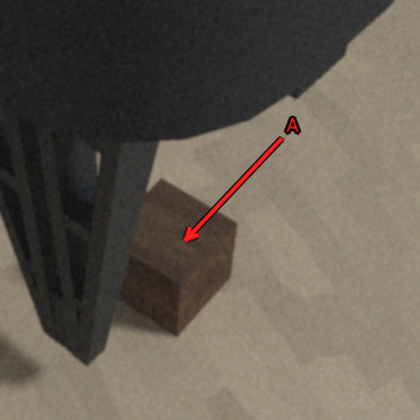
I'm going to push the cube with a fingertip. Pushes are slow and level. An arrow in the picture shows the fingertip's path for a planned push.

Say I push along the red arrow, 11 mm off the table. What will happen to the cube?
It slides along with almost no turn.
